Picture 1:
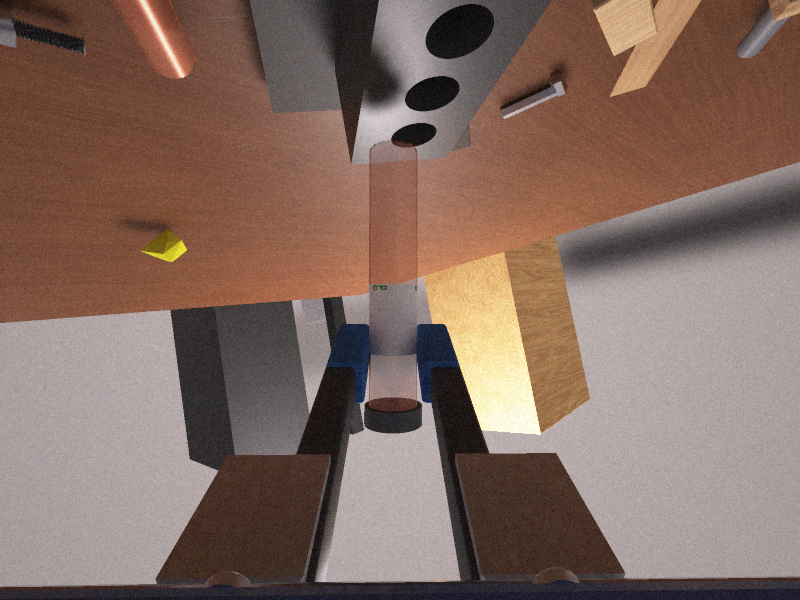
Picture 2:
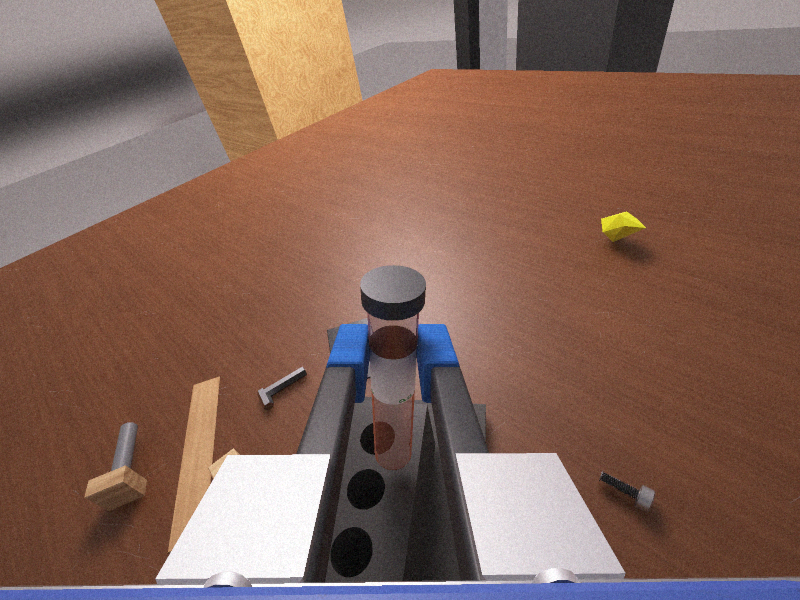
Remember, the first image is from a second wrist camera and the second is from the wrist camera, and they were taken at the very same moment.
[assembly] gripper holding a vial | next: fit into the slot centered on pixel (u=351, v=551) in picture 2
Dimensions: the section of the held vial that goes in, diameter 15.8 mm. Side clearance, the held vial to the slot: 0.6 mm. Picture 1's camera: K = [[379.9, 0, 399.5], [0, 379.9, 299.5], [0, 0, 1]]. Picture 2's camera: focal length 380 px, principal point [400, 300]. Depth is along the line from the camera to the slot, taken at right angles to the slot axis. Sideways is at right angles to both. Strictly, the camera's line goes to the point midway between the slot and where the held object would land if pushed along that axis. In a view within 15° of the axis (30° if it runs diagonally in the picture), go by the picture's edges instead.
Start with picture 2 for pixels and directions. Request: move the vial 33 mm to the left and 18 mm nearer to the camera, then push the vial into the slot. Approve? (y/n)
No. Tilt the vial's tail end 11 degrees to the left, pivoting on its tip. Then make that move, and guide it straight in.
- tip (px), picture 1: [393, 149]
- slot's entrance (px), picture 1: [459, 33]
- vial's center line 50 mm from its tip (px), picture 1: [393, 301]
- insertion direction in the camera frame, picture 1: [-0.17, -0.98, 0.08]
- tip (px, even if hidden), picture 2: [393, 453]
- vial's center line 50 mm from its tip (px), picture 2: [393, 376]
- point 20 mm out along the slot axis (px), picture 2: [337, 534]
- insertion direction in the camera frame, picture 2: [0.16, 0.73, 0.66]
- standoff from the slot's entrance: 11 mm
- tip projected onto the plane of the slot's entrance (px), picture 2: [397, 464]
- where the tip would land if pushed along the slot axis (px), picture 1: [387, 119]

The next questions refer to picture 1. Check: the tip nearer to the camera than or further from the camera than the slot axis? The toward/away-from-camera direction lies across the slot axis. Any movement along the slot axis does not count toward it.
further

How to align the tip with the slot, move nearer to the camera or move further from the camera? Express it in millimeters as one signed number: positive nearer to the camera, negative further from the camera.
29
